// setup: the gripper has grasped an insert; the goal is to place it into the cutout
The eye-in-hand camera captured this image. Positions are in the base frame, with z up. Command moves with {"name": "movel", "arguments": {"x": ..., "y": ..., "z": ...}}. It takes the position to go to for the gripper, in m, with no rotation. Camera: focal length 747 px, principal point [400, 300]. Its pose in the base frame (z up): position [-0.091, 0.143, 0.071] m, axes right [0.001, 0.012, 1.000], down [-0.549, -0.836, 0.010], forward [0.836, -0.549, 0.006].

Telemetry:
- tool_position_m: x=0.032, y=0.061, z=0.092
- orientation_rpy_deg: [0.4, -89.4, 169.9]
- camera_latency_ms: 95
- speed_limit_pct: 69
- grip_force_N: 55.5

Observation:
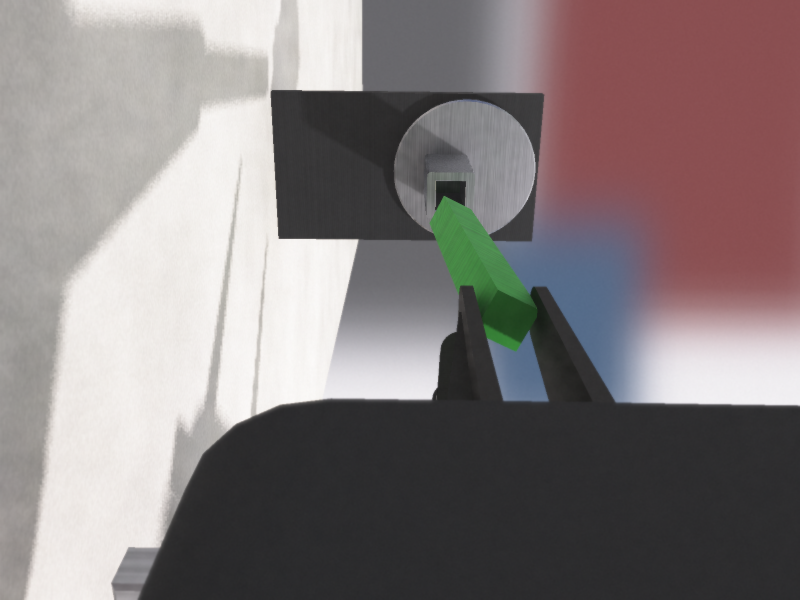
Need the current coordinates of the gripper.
x=0.032, y=0.061, z=0.092
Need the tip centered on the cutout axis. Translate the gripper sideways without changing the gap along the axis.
{"name": "movel", "arguments": {"x": 0.032, "y": 0.063, "z": 0.093}}
